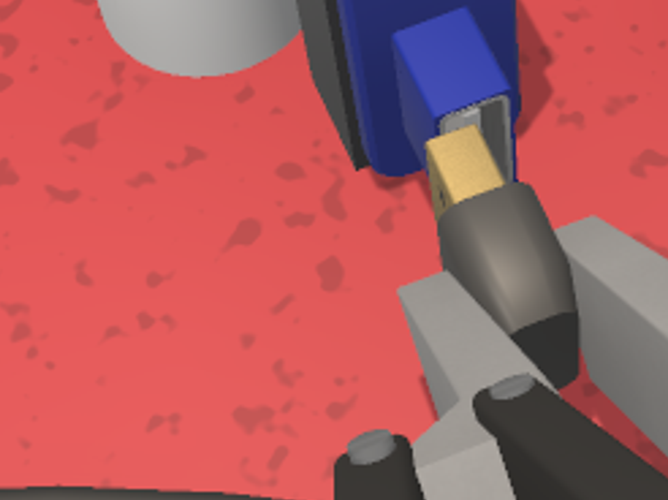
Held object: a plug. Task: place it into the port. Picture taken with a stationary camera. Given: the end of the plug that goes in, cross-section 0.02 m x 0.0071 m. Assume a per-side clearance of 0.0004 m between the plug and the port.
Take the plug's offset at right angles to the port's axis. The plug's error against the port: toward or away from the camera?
Away
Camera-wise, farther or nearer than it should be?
Farther
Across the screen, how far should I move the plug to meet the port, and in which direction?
3.8 mm to the right
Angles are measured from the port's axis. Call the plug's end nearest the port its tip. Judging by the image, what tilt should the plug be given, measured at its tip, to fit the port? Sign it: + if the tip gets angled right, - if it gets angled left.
-2°
